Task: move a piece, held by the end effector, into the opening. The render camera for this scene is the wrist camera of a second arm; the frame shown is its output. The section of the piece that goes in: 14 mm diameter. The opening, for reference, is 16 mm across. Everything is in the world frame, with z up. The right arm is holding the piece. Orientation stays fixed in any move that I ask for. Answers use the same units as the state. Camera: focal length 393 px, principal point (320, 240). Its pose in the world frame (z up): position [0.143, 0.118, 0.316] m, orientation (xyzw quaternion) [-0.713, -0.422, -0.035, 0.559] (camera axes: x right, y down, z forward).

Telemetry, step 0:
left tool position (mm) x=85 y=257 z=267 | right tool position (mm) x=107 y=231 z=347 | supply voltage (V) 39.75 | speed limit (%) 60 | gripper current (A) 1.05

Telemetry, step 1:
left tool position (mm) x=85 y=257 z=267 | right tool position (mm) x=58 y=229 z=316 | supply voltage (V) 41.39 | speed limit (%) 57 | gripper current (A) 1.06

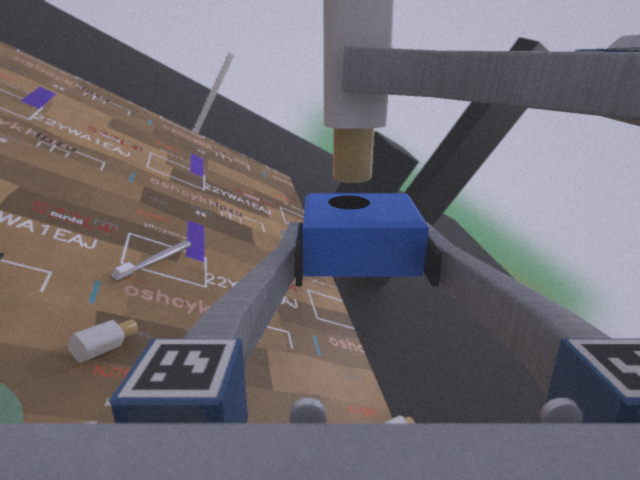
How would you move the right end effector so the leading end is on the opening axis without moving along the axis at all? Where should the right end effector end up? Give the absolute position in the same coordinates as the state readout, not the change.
x=56 y=230 z=316
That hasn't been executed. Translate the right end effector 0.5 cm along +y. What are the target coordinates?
x=58 y=234 z=316
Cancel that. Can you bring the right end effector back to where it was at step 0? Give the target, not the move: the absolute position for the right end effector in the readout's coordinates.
x=107 y=231 z=347
